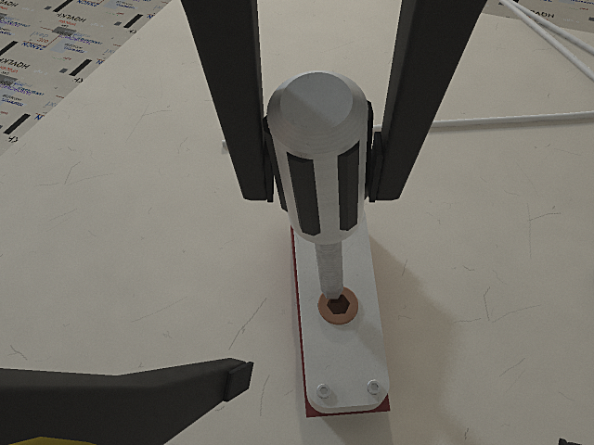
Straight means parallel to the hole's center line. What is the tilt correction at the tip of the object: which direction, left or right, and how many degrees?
Left, 4°
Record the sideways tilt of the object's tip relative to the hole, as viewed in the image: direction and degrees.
Right, 4°
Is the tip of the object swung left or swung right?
It's swung right.
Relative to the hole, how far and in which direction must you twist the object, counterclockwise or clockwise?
Twist it 4° counterclockwise.
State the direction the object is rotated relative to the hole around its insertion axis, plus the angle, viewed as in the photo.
clockwise, 4°
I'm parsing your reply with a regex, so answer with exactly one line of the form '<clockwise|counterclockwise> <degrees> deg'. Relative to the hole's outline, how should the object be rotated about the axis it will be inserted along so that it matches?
counterclockwise 4 deg
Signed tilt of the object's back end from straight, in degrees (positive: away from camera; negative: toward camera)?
-2°
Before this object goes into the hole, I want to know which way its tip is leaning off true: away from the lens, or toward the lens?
Away from the lens
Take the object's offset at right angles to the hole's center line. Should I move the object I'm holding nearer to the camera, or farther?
I should move it nearer.
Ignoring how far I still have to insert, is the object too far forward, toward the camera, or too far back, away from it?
It's too far back.
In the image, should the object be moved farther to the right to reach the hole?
Yes
